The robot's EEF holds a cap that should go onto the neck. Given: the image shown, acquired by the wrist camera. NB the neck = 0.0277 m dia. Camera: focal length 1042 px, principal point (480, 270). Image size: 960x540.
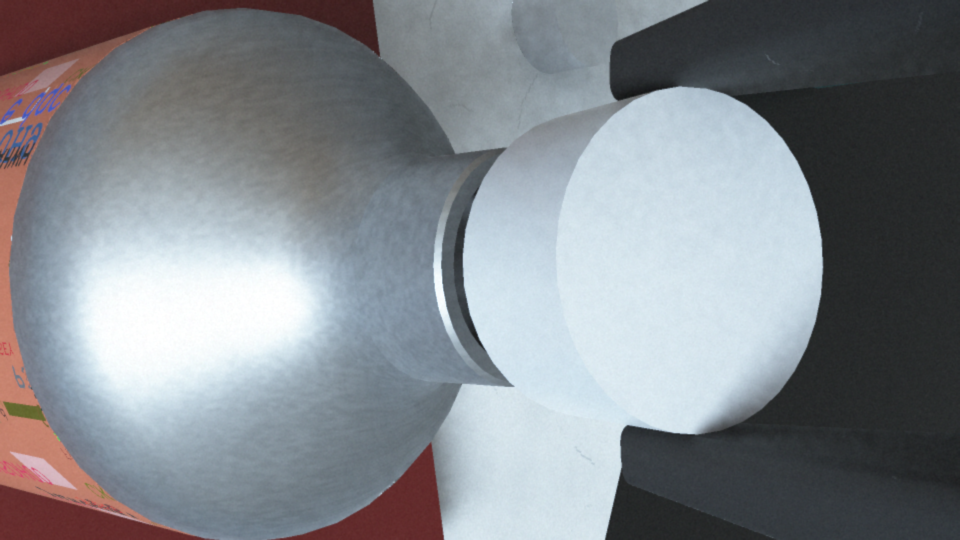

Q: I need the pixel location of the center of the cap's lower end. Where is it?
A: (593, 264)
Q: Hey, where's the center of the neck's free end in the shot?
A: (521, 267)
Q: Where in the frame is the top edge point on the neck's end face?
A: (517, 152)
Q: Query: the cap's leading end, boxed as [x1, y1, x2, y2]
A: [461, 114, 707, 415]
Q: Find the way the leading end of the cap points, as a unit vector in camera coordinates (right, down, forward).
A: [-0.50, 0.02, 0.87]
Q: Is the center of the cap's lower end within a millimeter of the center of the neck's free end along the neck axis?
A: No
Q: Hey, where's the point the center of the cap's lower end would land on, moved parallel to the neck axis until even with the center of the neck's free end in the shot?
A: (515, 267)
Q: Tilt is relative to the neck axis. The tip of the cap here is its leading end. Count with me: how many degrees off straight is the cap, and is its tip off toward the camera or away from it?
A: 18 degrees, away from the camera.
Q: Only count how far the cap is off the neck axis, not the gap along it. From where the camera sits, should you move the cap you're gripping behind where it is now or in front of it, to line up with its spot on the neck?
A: Behind
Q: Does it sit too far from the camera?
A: No.
